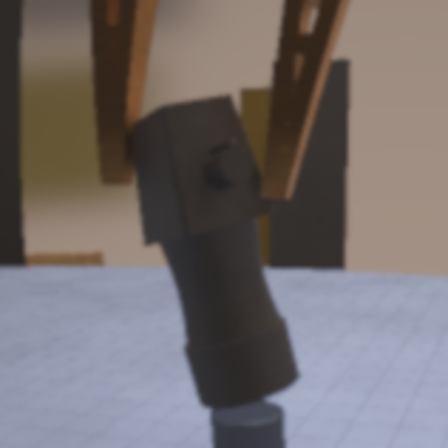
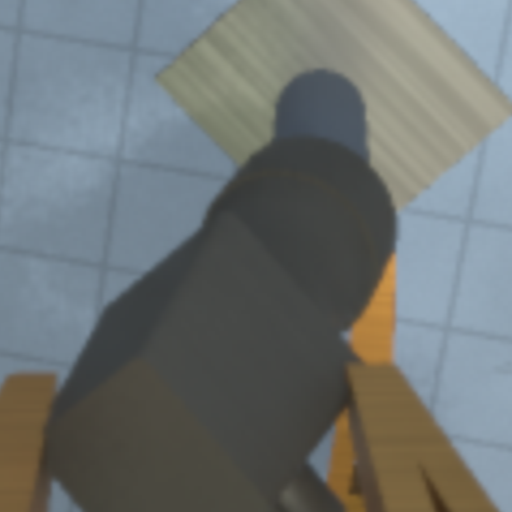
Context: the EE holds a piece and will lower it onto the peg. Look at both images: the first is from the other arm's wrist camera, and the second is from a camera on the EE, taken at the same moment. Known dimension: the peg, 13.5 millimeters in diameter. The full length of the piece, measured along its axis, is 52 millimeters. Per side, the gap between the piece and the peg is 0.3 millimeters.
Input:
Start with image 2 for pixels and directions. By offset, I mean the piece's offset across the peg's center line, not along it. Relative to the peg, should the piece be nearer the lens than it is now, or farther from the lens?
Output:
Farther
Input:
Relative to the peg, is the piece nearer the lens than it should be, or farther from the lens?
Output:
Nearer
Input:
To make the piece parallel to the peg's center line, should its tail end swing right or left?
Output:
Right
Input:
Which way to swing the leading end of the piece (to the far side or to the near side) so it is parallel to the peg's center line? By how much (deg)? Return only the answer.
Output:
0°
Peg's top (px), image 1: [247, 411]
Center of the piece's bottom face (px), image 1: [249, 389]
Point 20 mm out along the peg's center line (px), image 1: [242, 301]
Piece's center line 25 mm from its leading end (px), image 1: [214, 258]
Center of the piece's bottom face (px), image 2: [312, 217]
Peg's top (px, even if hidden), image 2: [317, 255]
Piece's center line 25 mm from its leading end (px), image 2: [248, 317]
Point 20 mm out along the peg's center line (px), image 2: [316, 340]
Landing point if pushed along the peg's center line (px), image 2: [312, 209]
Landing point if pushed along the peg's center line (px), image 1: [250, 401]
